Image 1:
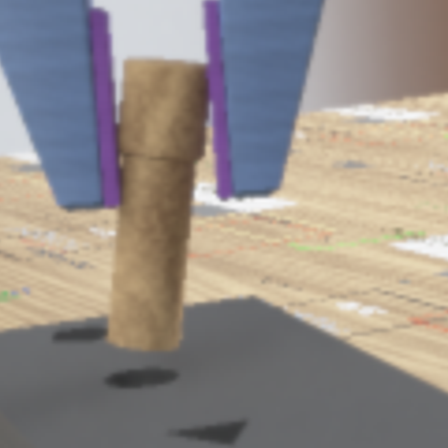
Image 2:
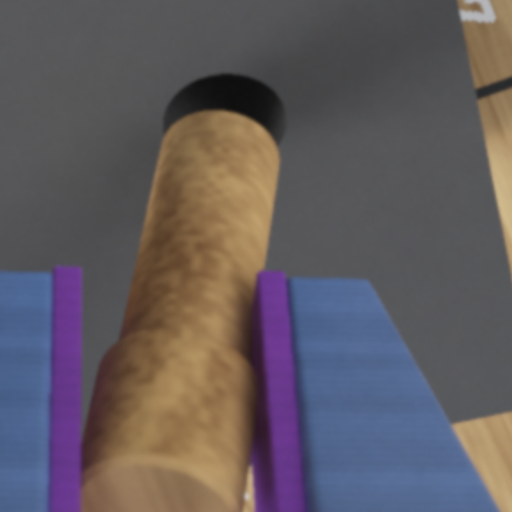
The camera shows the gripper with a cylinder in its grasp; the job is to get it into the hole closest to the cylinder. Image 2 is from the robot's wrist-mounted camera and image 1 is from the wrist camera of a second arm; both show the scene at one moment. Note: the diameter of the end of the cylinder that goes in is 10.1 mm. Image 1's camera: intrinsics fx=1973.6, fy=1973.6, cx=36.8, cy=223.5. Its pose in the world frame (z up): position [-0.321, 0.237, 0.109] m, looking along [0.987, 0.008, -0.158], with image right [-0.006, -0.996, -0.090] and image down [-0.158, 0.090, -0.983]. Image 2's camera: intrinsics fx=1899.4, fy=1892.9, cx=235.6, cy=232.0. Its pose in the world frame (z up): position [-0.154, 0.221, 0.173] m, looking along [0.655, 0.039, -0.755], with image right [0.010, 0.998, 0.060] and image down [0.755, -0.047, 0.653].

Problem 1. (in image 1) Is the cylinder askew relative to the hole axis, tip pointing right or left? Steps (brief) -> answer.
Tip at (143, 343)
30 mm back along its center line: (162, 127)
If it were straight, that would be at (125, 128)
The difference has a component of 37.5 px right
At about 7.34 px/mm, that's 37.5 / 7.34 = 5.1 mm
Its rear end leans asin(5.1 / 30) = 10° that way, so its tip points left
So: left
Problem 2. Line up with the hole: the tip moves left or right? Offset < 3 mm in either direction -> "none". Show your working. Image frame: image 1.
Tip at (143, 343), hole at (141, 378)
Gap along the axis ≈ 5.0 mm
Pushed straight in, it lands at (146, 378)
Its miss has a component of 5.0 px right
Scale that way ≈ 7.19 px/mm
Offset = 5.0 / 7.19 = 0.7 mm
So: none
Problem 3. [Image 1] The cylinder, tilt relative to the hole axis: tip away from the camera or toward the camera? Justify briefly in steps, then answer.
If it were straight, the cylinder would be seen about 77° from end-on
It's seen about 79° from end-on
Its rear end leans 79 - 77 = 2° away from the camera, so its tip points toward the camera
So: toward
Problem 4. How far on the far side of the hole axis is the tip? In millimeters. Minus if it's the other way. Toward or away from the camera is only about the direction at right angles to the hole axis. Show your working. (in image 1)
Image 1: tip at (143, 343), hole at (141, 378)
Image 2: tip at (220, 157), hole at (224, 123)
Let g be the gap along the axis, d the offset away from image 1's camera, and s the offset to the right in image 1
s ≈ 0.7 mm
In image 1 it looks 4.8 mm out along the axis: 0.97 g + 0.24 d = 4.8
In image 2 it looks 2.8 mm out along the axis: 0.61 g + 0.79 d - 0.08 s = 2.8
Solving: g = 5.0 mm, d = -0.3 mm
So: -0.3
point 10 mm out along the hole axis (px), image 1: (135, 307)
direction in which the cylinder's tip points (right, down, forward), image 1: [-0.08, 0.99, 0.13]
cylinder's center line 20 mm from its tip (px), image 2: (189, 323)
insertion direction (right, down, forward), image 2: [-0.06, -0.65, 0.75]
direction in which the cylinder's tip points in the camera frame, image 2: [0.11, -0.67, 0.73]
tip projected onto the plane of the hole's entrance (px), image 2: (216, 121)
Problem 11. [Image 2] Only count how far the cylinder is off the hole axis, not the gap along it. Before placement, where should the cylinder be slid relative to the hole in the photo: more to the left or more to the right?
It should be slid more to the right.
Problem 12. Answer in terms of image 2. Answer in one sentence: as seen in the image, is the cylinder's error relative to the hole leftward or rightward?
Its error is leftward.
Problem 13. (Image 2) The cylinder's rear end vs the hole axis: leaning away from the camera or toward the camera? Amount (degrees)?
1° away
